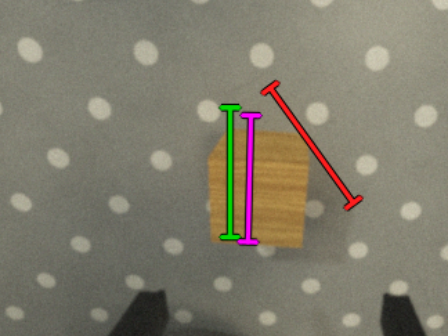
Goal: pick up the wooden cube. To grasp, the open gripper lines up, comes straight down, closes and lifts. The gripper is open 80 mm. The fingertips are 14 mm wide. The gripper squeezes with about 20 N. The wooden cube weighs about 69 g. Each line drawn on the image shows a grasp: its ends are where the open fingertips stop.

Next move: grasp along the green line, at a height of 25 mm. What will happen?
It's held firmly, and lifts cleanly.
